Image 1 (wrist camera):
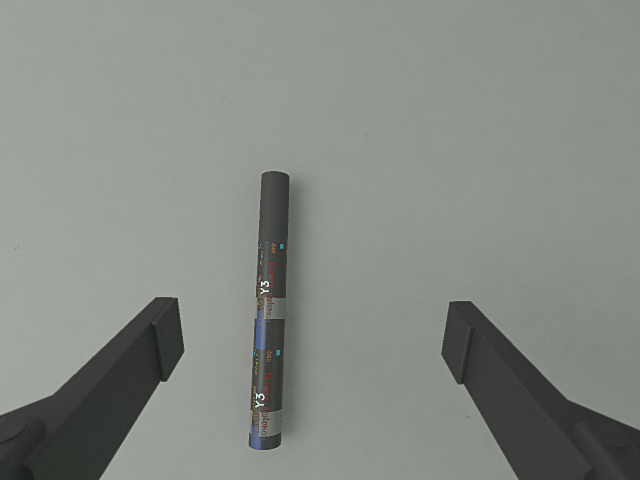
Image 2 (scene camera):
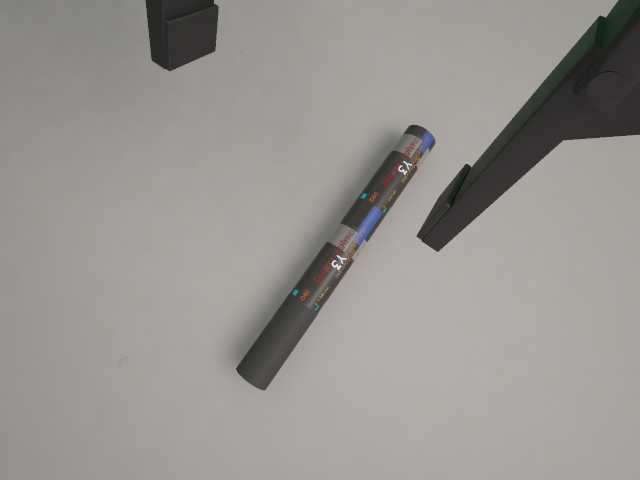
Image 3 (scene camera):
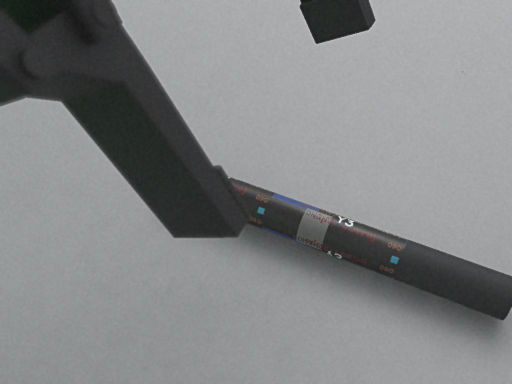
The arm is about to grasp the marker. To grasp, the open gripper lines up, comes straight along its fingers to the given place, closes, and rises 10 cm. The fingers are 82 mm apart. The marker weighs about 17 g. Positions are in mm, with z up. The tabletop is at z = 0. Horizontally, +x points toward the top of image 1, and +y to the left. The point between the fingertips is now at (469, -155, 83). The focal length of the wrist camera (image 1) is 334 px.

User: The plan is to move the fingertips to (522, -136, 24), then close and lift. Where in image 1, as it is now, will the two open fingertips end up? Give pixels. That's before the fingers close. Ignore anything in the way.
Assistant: (198, 212) and (357, 215)

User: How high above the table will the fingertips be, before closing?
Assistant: 24 mm

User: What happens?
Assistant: The fingers miss it, and close on air.
